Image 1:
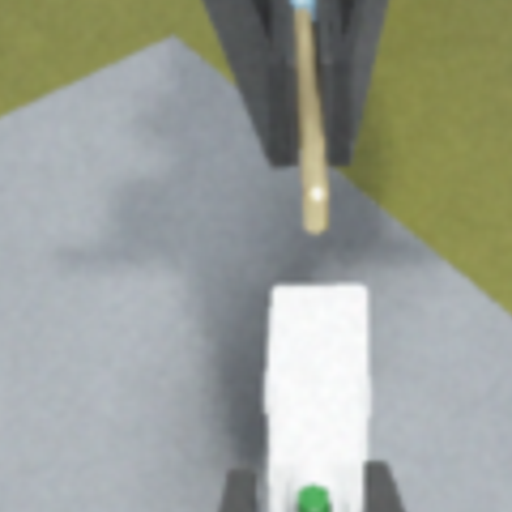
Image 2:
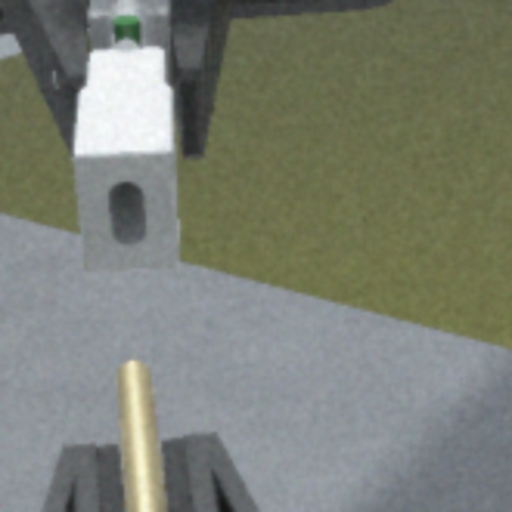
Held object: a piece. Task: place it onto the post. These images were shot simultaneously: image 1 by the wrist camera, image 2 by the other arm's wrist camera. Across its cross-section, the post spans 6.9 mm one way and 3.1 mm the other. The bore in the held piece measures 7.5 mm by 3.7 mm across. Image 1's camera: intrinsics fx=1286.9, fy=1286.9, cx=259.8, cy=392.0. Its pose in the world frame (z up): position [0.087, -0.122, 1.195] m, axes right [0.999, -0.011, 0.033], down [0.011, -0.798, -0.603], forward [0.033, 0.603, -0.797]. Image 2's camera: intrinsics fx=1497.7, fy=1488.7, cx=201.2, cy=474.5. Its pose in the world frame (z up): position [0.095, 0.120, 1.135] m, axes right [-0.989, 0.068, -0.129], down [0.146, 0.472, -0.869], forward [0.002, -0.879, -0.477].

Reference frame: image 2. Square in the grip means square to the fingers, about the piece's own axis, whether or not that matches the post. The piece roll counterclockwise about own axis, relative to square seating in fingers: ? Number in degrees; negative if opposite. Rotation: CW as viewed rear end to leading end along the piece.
0
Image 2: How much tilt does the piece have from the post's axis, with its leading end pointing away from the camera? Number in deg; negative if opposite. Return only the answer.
2
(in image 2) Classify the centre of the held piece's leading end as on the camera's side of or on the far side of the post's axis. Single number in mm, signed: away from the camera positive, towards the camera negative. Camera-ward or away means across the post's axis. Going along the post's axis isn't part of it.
-4
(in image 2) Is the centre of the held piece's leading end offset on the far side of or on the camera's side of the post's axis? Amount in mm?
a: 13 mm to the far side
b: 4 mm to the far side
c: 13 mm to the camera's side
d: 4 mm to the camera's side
d
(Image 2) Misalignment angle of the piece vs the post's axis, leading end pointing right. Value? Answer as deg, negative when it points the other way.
-4
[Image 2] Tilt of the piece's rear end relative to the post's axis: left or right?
Right
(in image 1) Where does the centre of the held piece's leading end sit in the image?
(320, 334)
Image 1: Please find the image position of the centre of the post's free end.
(317, 215)
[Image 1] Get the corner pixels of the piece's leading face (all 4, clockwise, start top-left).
(272, 285), (366, 284), (365, 380), (277, 381)
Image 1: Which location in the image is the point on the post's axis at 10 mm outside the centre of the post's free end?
(321, 264)
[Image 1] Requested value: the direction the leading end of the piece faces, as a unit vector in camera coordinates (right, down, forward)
[0.05, -0.68, 0.73]
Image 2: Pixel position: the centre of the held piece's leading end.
(127, 213)
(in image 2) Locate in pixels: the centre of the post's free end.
(135, 388)
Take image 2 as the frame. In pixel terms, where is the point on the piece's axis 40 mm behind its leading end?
(131, 57)
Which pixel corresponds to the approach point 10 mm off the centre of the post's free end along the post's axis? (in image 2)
(129, 331)
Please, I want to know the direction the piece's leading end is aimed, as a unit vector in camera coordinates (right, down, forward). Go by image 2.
[0.02, 0.63, -0.78]
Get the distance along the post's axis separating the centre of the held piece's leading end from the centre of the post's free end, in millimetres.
27 mm
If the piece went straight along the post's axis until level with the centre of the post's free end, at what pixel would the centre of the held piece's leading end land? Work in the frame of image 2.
(141, 353)
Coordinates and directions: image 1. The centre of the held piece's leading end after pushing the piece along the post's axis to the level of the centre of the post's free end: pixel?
(309, 192)
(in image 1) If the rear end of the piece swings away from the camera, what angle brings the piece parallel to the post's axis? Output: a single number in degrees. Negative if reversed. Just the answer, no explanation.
2
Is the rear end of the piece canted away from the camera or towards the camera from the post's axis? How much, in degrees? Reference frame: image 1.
Towards, 2°
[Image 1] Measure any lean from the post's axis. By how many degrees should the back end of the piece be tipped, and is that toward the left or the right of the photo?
4°, toward the right.
